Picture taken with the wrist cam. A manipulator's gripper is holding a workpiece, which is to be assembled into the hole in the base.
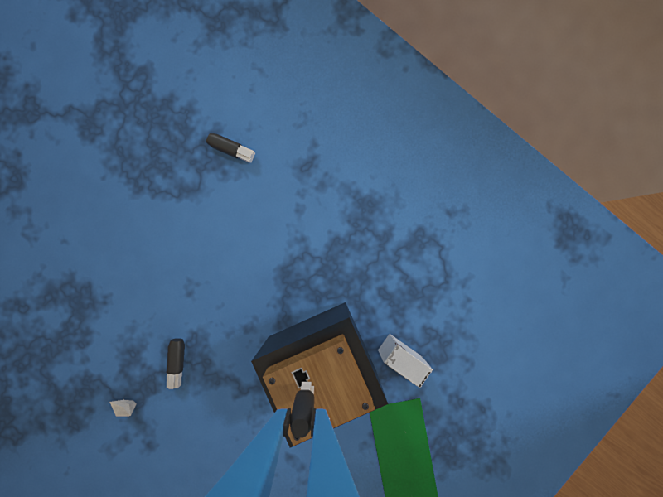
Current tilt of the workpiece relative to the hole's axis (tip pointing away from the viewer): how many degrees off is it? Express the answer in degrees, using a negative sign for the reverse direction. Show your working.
If it were straight, the workpiece would be seen about 26° from end-on
It's seen about 26° from end-on
Its back end leans 26 - 26 = 0°
Answer: 0
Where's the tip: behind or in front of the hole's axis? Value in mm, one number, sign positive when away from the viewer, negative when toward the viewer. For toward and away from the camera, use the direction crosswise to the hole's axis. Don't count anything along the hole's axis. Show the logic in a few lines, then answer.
Tip at [306, 389], hole at [300, 378]
Gap along the axis ≈ 1.5 mm
Pushed straight in, it lands at [306, 388]
Its miss has a component of 8.7 px away from the viewer
Scale that way ≈ 1.32 px/mm
Offset = 8.7 / 1.32 = 6.6 mm
Answer: 6.6
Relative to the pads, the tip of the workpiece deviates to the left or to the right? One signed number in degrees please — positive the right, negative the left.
0
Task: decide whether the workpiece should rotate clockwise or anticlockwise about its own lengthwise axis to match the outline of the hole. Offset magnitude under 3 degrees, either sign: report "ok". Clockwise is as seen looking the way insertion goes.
anticlockwise
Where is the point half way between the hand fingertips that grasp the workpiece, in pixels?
[301, 413]
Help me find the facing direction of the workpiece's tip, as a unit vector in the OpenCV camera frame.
[0.00, 0.00, 1.00]
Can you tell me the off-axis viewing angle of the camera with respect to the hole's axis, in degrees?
24 degrees
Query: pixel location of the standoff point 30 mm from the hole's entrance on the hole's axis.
[295, 398]
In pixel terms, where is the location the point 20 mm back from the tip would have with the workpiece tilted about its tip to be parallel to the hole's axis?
[304, 403]
